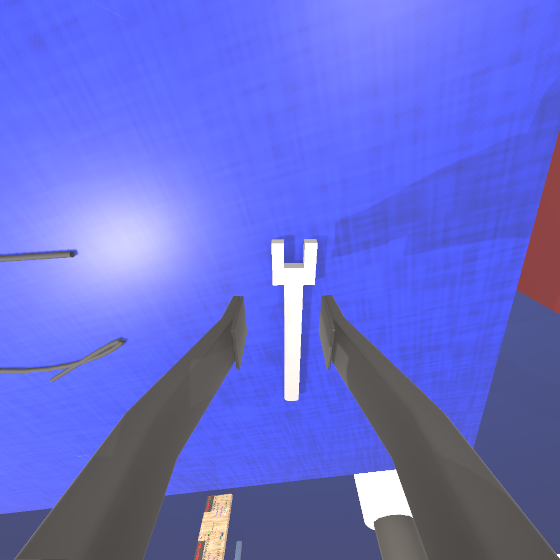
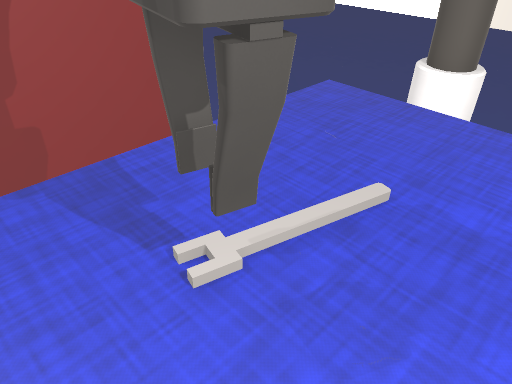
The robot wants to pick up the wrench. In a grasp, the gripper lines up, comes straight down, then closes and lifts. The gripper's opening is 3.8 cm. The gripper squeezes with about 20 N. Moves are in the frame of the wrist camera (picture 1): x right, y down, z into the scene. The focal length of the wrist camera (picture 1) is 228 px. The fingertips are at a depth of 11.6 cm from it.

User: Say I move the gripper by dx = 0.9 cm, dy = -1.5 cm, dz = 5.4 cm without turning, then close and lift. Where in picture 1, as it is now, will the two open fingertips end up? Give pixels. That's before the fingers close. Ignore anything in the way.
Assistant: (268, 283) and (318, 282)

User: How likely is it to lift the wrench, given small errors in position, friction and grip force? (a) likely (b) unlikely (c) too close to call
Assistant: a

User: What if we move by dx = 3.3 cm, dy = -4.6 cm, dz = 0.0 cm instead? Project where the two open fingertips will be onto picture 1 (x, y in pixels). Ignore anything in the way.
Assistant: (309, 224) and (384, 223)

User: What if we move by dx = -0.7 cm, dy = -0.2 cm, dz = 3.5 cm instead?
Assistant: (242, 304) and (299, 303)
